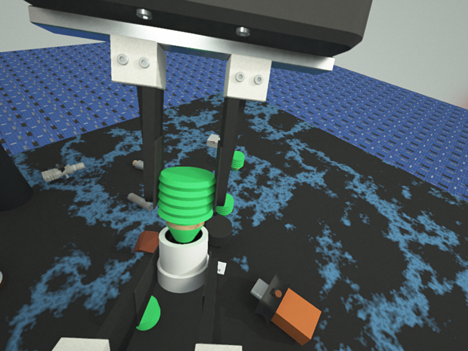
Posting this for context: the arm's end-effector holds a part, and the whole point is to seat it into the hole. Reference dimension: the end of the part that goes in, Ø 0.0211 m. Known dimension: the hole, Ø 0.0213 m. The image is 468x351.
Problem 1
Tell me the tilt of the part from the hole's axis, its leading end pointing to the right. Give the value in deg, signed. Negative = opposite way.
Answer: -3
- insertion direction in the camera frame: [-0.06, 0.96, 0.28]
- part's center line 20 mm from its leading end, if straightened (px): (184, 204)
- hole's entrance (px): (184, 233)
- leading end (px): (184, 237)
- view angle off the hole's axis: 59°

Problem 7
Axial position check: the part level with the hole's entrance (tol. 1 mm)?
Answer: yes

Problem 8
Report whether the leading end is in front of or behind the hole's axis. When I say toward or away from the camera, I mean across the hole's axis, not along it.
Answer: in front

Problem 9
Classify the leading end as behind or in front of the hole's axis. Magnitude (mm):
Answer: in front, 4.5 mm
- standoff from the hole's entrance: 0.5 mm
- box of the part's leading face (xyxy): [174, 232, 193, 242]
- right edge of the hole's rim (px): (202, 232)
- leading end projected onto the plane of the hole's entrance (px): (184, 237)
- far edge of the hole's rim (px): (184, 224)
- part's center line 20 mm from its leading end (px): (186, 205)
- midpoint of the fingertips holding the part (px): (186, 201)

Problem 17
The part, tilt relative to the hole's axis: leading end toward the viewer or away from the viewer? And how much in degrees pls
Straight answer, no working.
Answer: away, 1°
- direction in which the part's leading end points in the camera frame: [-0.12, 0.95, 0.29]
